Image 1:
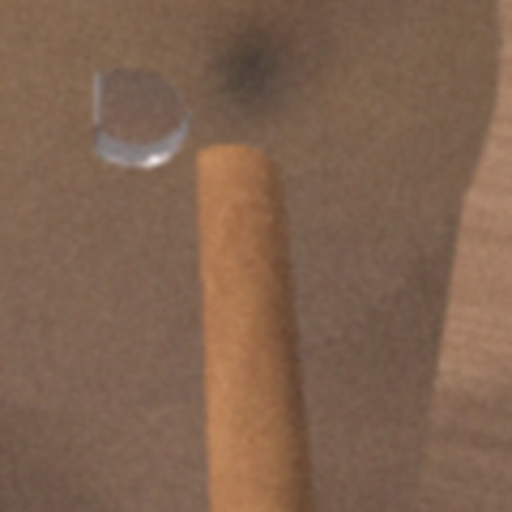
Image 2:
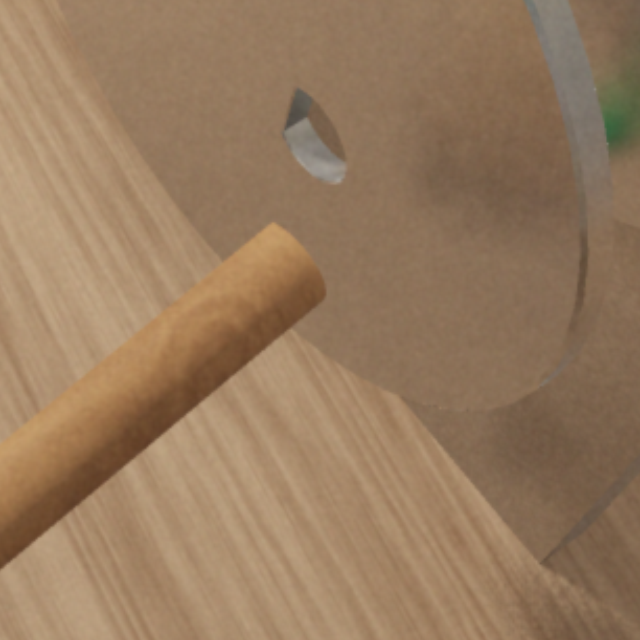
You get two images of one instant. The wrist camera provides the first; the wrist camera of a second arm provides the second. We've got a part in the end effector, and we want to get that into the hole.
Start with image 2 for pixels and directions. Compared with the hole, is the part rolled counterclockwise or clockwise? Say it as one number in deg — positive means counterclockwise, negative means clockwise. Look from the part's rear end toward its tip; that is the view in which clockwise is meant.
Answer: 4
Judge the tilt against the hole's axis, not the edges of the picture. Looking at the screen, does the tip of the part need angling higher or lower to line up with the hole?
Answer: Lower
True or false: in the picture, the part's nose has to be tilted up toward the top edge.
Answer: False
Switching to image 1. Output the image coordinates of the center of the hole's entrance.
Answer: (131, 117)
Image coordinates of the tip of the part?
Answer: (229, 187)
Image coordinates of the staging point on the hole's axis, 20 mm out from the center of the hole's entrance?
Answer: (105, 258)
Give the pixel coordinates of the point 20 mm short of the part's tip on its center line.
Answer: (240, 360)
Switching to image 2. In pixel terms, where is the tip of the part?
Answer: (289, 261)
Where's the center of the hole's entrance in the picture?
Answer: (309, 134)
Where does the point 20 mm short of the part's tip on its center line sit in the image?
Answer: (113, 406)
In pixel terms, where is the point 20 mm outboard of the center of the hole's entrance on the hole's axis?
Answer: (126, 249)
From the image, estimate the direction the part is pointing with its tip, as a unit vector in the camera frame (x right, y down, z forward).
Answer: [0.76, -0.60, 0.24]
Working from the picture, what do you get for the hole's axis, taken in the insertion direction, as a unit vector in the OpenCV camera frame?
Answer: [0.82, -0.51, 0.26]
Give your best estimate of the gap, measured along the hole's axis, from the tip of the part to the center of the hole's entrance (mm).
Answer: 9.3 mm
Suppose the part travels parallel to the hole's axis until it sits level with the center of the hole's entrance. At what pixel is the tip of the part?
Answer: (374, 207)
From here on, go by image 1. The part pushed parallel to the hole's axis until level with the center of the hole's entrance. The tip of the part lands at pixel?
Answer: (235, 123)
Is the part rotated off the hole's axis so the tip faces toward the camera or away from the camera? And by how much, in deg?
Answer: Toward, 3°
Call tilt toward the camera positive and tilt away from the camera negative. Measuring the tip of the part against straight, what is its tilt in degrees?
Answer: +3°
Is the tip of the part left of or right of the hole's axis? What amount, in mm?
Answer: Right, 8.9 mm
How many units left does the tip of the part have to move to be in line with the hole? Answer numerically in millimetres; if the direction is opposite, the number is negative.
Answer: 8.9
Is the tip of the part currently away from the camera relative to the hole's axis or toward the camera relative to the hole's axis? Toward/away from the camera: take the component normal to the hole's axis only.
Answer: Toward
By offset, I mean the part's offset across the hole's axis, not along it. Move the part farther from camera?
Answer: Yes
